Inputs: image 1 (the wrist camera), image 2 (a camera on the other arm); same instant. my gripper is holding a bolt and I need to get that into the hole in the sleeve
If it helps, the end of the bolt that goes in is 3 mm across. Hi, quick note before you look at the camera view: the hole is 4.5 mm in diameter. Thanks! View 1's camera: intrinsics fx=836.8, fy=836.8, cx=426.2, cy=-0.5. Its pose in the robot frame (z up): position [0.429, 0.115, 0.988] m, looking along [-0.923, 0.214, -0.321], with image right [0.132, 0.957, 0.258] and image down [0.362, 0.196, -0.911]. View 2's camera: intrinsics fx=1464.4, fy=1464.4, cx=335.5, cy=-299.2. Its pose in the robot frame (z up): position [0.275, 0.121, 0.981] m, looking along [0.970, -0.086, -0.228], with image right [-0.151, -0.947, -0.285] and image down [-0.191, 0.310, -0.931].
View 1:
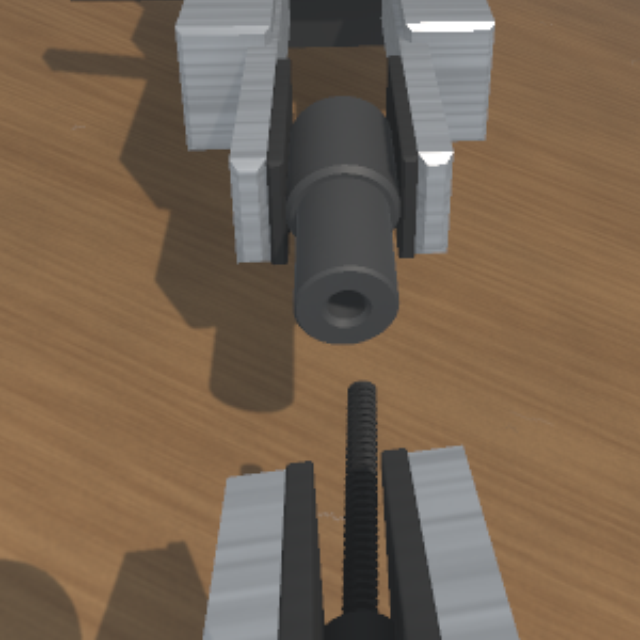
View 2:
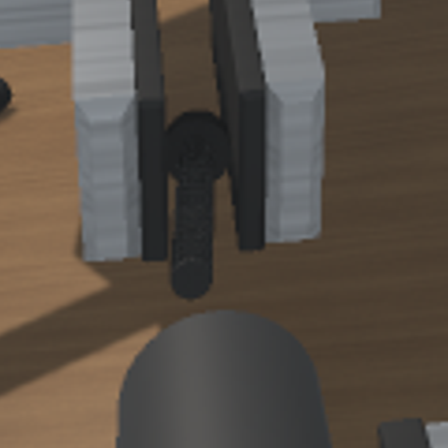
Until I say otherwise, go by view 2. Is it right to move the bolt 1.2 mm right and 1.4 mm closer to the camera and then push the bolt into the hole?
No. That move goes the wrong way. Tilt the bolt's rear end 3 degrees left, pivoting on its leading end. Move the bolt 1.2 mm right and 1.4 mm farther from the camera. Then slide it straight in.
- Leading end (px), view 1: [362, 389]
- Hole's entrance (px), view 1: [346, 309]
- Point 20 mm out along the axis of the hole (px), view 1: [352, 474]
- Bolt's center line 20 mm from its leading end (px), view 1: [360, 610]
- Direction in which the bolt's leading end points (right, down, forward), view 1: [-0.06, -0.46, 0.89]
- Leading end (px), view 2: [191, 280]
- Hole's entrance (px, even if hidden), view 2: [219, 402]
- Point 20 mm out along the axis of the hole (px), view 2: [206, 241]
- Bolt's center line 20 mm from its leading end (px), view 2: [196, 161]
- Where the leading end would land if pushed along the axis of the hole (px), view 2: [197, 383]
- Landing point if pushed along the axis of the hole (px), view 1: [357, 299]
